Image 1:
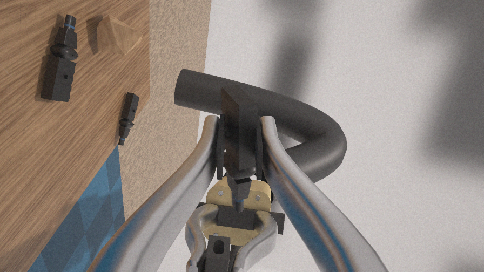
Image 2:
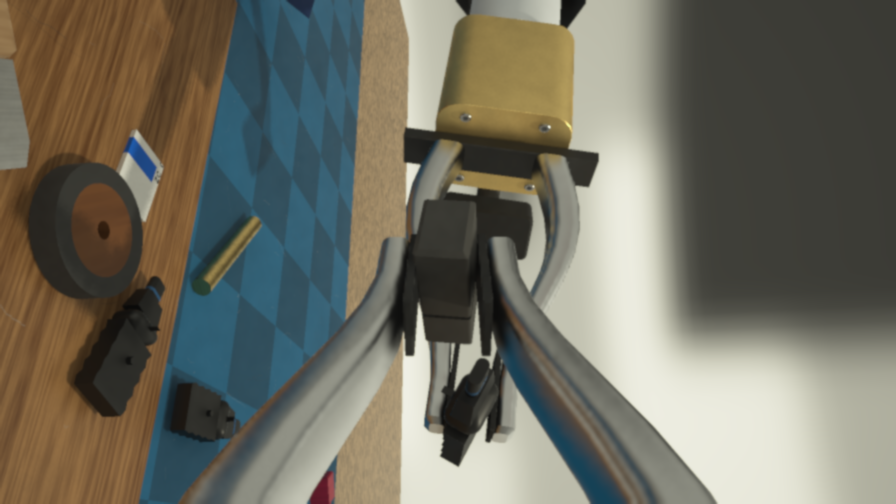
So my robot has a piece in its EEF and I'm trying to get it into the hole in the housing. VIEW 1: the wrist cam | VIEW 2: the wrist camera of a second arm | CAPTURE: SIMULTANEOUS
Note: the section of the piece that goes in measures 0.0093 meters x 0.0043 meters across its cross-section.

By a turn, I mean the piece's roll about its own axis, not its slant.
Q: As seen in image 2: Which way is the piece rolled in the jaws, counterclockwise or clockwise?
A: Clockwise

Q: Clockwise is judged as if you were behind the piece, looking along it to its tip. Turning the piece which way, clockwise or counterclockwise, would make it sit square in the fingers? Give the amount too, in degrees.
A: Clockwise, 21°

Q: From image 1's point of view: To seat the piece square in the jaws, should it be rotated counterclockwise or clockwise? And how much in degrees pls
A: Clockwise, 21°

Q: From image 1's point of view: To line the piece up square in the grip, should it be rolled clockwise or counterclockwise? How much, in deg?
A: Clockwise, 21°
